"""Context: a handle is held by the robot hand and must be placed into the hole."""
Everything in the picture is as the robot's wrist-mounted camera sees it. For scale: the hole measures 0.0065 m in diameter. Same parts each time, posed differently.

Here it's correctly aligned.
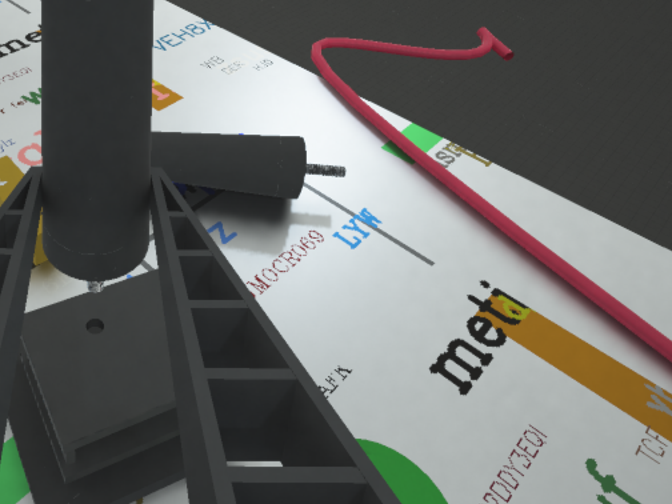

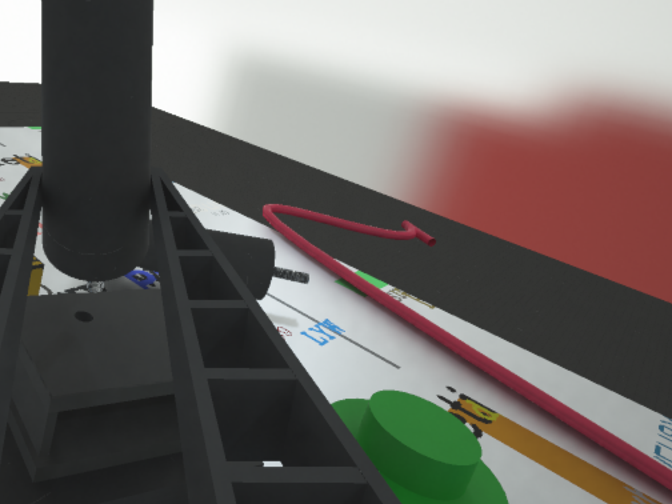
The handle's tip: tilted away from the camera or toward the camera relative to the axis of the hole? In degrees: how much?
26° away
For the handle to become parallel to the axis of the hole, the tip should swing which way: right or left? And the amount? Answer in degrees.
8° left
